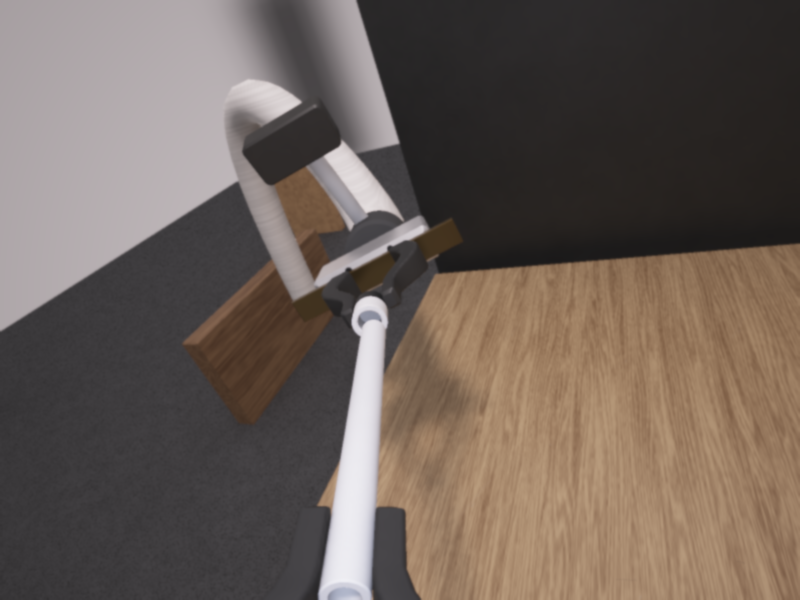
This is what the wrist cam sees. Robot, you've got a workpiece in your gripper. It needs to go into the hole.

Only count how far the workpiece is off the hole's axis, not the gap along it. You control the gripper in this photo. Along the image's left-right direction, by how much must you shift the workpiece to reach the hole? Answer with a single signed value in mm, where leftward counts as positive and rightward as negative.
+2.6 mm
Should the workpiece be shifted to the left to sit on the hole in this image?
Yes
